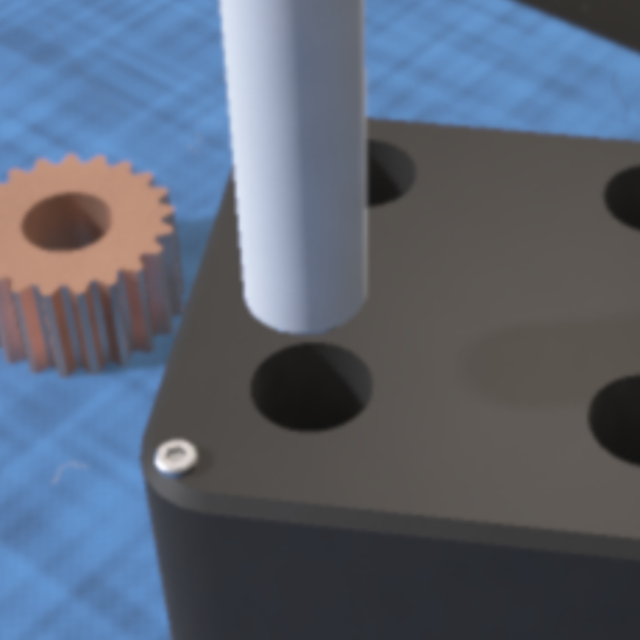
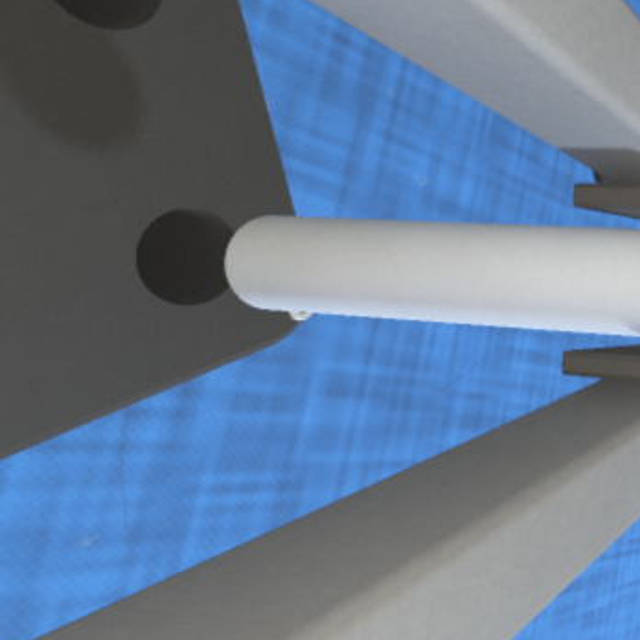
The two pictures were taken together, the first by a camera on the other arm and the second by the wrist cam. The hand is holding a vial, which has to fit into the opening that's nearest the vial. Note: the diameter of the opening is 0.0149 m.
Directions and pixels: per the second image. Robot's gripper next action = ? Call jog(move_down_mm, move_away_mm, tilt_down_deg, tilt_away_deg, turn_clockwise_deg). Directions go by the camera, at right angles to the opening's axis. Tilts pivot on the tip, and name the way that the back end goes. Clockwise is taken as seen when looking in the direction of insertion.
jog(-0.1, 0.0, 0, 0, 0)

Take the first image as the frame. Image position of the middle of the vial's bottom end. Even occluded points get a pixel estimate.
[306, 295]

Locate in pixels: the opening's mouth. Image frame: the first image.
[311, 386]

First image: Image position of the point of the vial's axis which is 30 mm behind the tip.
[296, 82]

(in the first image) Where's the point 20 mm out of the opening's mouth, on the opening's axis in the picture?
[305, 264]

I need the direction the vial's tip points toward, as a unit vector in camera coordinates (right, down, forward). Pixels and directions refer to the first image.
[-0.01, 0.71, 0.70]

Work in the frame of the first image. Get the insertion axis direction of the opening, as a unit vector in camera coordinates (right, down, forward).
[-0.01, 0.71, 0.70]

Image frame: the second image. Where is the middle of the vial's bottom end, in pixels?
[268, 262]

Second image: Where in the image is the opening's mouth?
[191, 256]

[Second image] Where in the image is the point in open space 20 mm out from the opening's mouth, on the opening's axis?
[294, 263]

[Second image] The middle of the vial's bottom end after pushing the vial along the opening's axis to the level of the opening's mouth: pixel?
[191, 257]

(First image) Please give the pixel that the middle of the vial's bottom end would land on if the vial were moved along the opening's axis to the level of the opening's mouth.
[311, 385]
